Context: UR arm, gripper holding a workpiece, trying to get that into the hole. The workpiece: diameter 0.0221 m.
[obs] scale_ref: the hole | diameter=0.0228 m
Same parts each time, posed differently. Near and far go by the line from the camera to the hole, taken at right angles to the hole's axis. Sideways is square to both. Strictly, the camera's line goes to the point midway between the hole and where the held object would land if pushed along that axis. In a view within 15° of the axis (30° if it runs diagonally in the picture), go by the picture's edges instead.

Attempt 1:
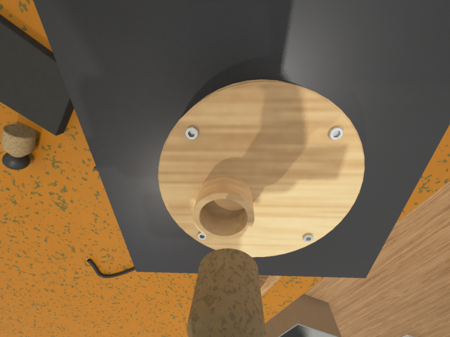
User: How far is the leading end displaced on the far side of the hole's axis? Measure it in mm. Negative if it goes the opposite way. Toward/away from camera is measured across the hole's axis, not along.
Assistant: 4.9
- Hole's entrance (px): (223, 218)
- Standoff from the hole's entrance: 22.1 mm

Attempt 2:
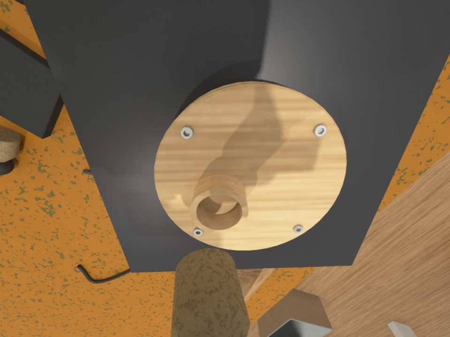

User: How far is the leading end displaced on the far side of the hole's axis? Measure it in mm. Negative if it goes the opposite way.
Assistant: 3.8
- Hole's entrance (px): (219, 213)
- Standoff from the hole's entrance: 27.5 mm

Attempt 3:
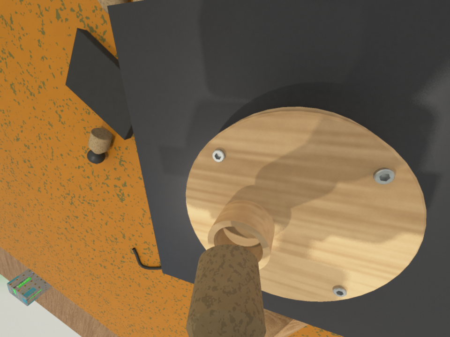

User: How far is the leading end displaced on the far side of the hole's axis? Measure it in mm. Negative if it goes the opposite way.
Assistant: -5.3
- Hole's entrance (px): (237, 247)
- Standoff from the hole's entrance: 13.6 mm

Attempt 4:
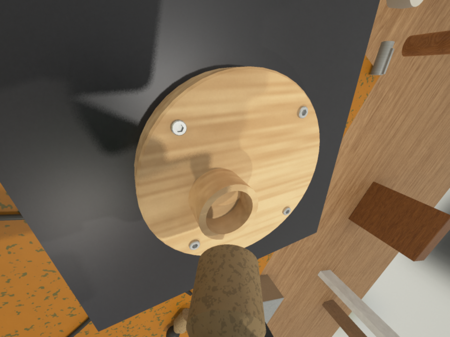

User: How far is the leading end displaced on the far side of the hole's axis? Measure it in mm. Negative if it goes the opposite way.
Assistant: 4.0
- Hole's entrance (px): (230, 213)
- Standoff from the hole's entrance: 16.5 mm

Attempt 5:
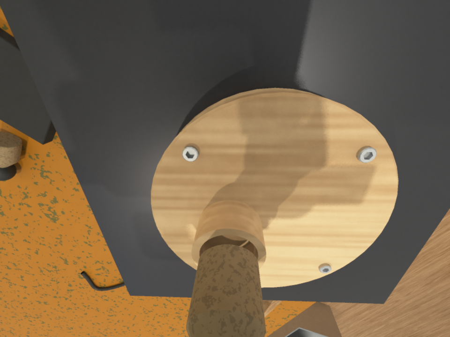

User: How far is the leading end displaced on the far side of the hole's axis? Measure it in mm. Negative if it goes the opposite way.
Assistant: 0.0
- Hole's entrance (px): (228, 256)
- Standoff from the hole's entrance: 3.4 mm

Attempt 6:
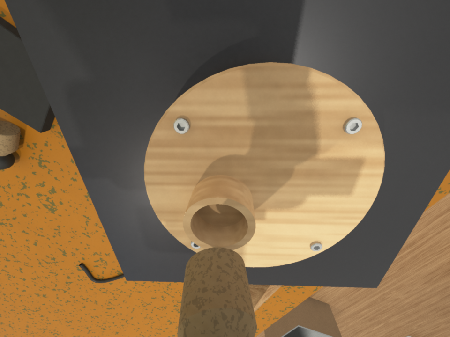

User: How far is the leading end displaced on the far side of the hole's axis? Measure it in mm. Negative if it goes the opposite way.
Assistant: 10.8
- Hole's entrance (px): (219, 226)
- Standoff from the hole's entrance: 10.4 mm
